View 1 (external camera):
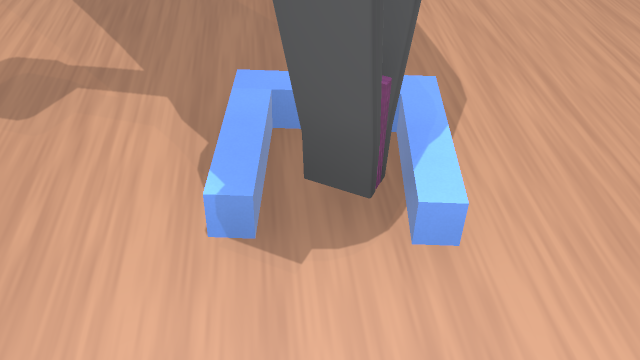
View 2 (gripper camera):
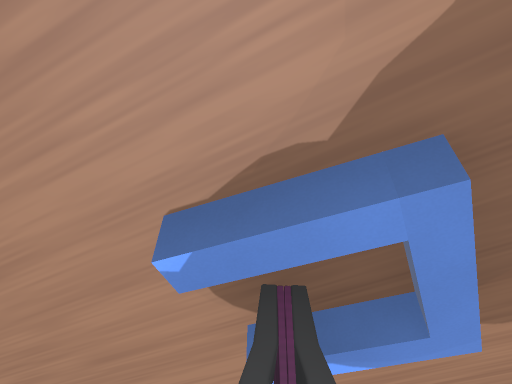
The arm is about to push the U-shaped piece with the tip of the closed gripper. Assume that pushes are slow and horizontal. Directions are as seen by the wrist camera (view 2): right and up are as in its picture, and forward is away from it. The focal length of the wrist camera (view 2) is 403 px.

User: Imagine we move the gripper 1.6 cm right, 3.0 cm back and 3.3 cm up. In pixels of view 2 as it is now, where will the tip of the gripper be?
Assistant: (354, 201)

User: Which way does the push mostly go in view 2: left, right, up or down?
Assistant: up

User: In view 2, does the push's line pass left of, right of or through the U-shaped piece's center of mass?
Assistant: Left of it

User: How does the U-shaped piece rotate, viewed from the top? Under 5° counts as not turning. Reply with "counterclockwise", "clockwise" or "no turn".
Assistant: clockwise

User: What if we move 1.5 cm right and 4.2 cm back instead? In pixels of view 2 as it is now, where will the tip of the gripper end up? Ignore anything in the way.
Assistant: (365, 363)
